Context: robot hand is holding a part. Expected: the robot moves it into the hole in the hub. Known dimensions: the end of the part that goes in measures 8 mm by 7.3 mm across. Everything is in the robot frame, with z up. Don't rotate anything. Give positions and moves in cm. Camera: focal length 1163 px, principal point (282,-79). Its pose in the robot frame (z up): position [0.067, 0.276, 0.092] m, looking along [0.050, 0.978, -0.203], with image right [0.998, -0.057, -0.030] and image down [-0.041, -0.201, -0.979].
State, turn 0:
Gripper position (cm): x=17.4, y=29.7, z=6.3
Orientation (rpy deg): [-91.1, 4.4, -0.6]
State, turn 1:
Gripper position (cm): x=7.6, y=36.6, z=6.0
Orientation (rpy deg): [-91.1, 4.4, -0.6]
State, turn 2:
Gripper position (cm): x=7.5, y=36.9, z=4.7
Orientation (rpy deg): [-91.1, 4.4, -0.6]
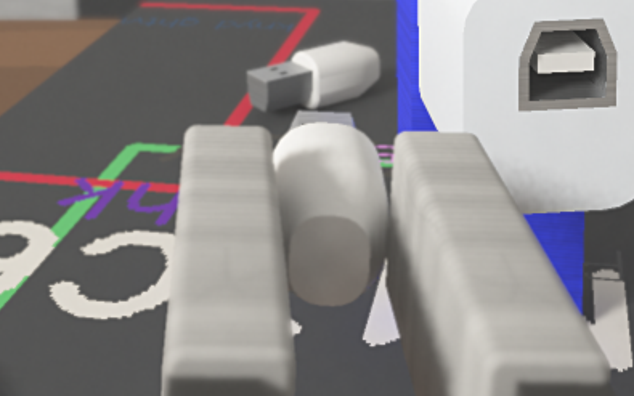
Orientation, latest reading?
[-91.1, 4.4, -0.6]
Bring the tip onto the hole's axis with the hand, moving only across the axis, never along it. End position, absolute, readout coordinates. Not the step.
x=10.3, y=36.9, z=5.4
